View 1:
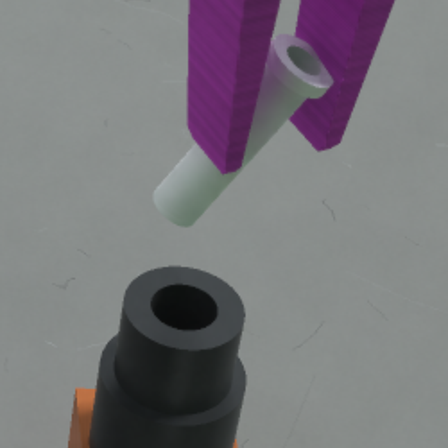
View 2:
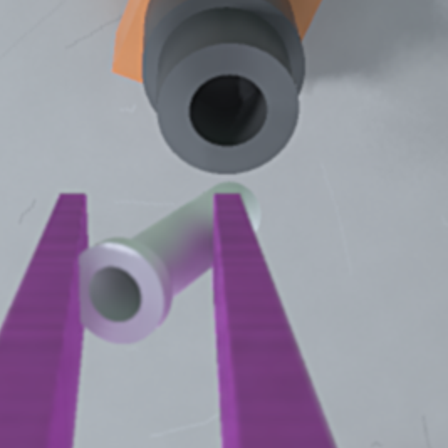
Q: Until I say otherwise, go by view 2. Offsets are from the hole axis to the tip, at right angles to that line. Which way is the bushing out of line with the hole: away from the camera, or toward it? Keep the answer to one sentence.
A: It is out of line away from the camera.
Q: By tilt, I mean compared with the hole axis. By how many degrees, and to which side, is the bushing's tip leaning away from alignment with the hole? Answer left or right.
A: 22 degrees, right
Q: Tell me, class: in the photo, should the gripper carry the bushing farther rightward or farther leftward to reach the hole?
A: It should carry it farther rightward.
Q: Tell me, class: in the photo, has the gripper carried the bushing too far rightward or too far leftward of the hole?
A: It has carried it too far leftward.
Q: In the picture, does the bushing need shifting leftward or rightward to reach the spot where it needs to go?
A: It needs shifting rightward.
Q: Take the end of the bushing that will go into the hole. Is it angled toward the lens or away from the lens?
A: Away from the lens
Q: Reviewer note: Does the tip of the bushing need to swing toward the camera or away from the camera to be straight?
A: The tip needs to swing 16° toward the camera.
